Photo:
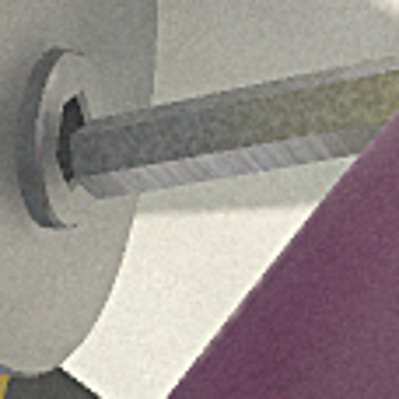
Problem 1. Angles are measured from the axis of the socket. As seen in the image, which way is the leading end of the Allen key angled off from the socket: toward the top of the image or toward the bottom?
bottom
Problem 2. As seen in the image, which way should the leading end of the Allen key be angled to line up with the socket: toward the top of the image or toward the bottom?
top
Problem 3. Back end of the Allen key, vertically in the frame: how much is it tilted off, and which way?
12.3°, up
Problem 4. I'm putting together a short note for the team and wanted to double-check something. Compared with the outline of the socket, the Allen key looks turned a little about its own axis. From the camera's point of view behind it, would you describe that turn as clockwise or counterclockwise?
Counterclockwise
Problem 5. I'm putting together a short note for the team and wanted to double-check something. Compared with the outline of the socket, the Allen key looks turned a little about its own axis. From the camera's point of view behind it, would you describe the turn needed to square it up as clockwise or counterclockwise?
Clockwise
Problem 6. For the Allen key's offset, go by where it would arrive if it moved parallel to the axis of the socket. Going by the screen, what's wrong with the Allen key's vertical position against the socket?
It's low
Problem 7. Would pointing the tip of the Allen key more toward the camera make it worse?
No
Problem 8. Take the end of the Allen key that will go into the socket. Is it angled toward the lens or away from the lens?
Away from the lens
